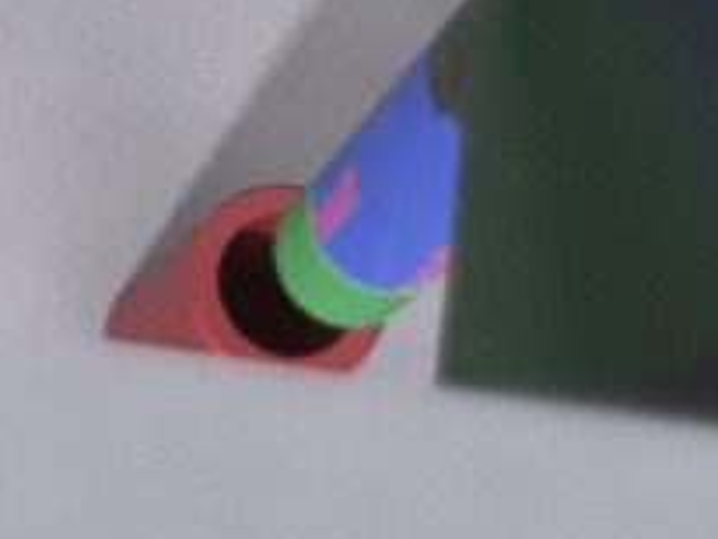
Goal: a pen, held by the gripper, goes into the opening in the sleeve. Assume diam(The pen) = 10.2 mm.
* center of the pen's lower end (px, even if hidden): (345, 257)
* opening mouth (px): (288, 284)
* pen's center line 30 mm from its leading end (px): (443, 160)
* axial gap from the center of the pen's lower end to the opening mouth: 7.4 mm
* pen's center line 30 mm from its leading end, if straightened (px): (482, 169)
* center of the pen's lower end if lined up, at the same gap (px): (315, 267)
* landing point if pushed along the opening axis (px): (317, 274)
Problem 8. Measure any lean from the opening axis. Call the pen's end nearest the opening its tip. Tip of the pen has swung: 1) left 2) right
2
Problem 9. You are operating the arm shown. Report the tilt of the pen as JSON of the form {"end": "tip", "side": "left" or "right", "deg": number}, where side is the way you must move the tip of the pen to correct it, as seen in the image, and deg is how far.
{"end": "tip", "side": "left", "deg": 4}
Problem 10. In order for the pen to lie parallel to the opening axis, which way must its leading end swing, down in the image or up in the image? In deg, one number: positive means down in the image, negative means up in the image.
-1
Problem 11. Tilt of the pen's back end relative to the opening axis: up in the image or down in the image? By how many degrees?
up, 1 degree
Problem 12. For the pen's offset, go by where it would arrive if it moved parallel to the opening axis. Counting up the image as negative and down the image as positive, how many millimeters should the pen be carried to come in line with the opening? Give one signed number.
+0.7 mm
